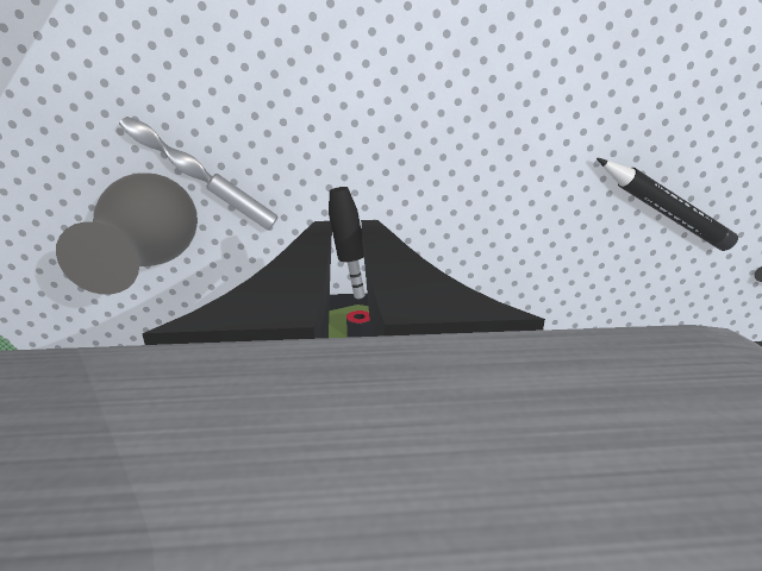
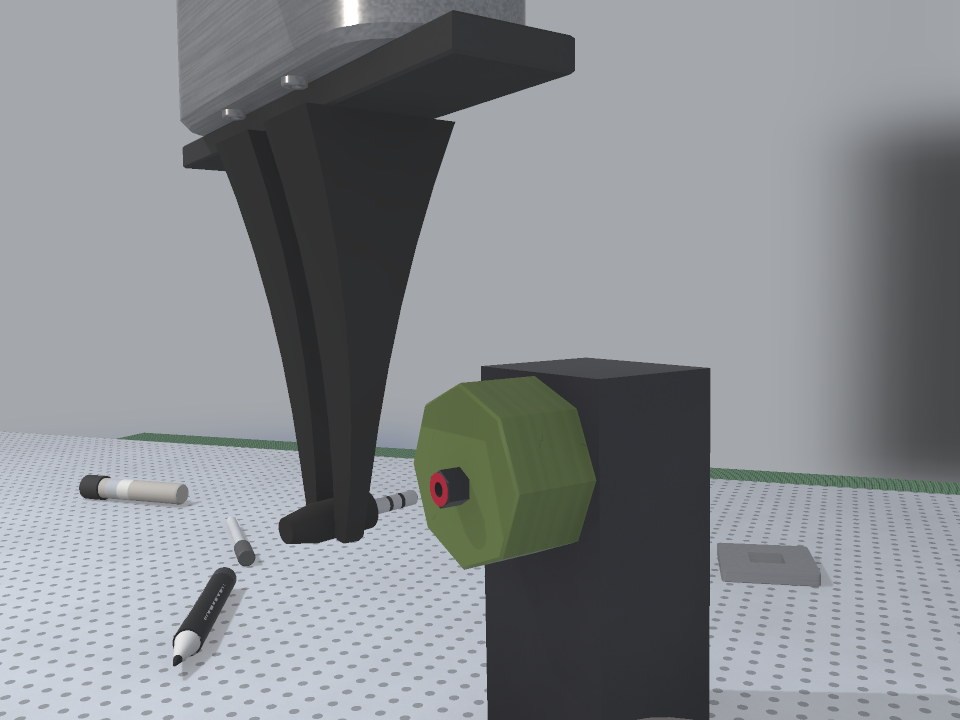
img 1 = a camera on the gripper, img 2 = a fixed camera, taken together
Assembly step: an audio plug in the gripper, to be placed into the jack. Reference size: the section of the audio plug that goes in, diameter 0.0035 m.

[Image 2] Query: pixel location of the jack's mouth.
x=438, y=489
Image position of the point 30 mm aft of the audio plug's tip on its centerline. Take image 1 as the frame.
x=341, y=206
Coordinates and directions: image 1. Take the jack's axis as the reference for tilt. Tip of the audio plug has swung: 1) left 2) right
2
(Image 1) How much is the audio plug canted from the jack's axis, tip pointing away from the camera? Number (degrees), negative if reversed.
-1
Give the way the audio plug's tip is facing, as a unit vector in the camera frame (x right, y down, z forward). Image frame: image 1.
[0.16, 0.90, 0.40]
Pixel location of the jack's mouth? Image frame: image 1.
x=359, y=316
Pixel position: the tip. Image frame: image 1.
x=359, y=297
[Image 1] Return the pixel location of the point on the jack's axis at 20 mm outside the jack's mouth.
x=358, y=258
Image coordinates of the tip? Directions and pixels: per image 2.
x=414, y=496
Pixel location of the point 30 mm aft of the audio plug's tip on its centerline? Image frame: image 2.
x=306, y=525
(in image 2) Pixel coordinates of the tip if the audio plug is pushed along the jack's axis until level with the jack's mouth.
x=438, y=492
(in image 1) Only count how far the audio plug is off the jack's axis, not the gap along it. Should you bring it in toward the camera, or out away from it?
In toward the camera
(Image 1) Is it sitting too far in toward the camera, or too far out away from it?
Too far out away from it
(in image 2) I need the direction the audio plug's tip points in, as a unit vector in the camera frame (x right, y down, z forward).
[0.72, -0.10, 0.68]
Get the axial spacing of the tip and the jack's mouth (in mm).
6.5 mm
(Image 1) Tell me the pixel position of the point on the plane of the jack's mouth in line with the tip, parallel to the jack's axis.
x=360, y=315
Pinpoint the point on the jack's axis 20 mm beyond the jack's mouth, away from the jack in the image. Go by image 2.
x=364, y=502
